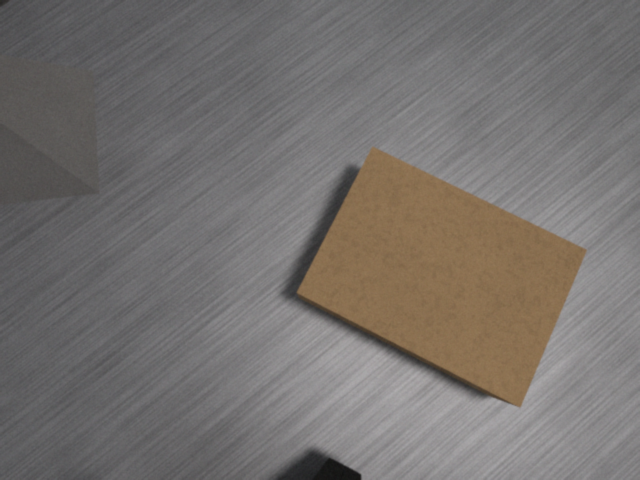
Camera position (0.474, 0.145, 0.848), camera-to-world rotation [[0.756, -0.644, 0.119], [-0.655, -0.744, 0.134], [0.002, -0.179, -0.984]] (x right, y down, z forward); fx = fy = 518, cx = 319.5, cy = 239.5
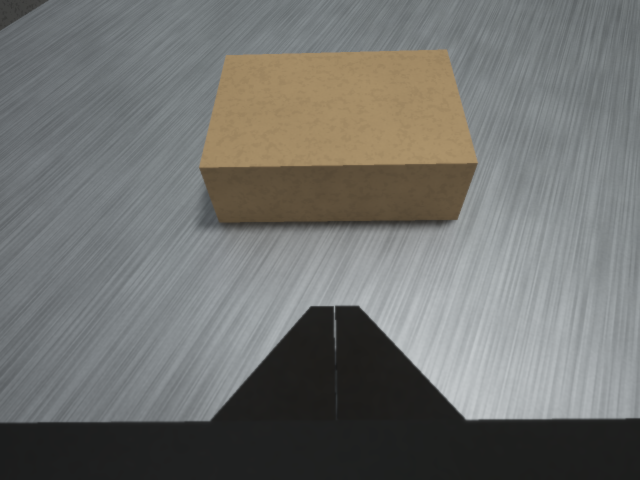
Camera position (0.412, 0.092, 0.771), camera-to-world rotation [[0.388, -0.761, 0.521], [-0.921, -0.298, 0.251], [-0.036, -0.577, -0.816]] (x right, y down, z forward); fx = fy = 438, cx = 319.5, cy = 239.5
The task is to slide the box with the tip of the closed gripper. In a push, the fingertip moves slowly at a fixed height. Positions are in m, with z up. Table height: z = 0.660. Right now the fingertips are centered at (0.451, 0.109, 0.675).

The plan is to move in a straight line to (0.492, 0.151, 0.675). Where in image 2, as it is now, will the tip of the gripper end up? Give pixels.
(255, 163)

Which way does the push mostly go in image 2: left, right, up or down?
up

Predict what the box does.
It slides, and turns clockwise by about 15° (seen from above).
